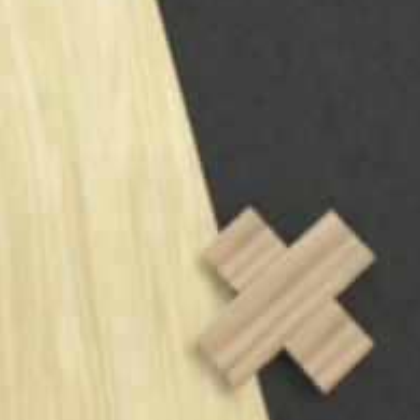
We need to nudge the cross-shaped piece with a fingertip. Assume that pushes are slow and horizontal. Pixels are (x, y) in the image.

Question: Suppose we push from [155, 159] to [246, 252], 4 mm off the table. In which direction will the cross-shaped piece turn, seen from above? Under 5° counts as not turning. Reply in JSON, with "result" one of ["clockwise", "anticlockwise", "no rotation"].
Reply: {"result": "no rotation"}
